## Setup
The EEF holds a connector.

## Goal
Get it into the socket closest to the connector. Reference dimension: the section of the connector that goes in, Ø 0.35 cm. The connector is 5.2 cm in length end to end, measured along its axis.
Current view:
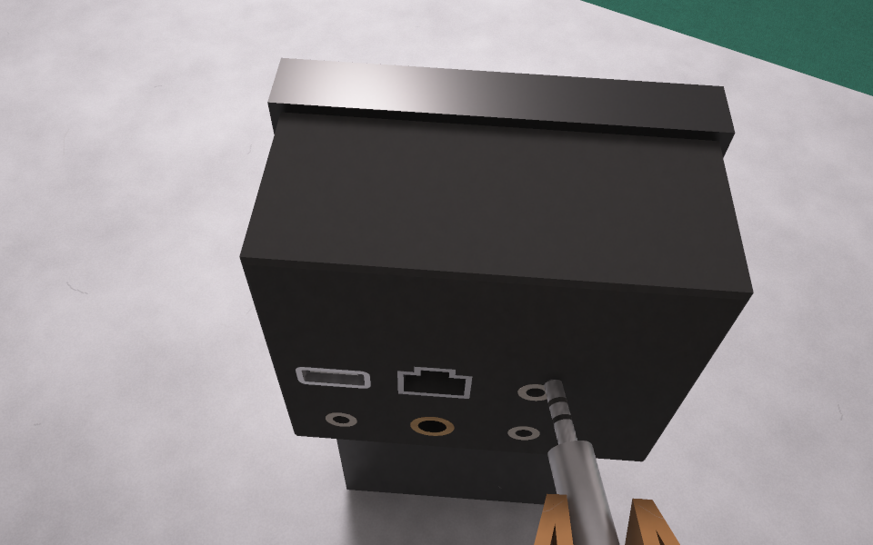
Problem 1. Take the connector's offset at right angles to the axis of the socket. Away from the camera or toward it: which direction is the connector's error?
Toward the camera.

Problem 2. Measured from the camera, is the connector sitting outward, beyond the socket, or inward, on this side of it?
Inward

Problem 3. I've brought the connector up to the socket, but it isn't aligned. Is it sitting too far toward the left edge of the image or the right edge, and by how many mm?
The right edge, 3 mm

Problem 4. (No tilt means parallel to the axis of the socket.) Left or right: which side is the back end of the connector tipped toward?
Right
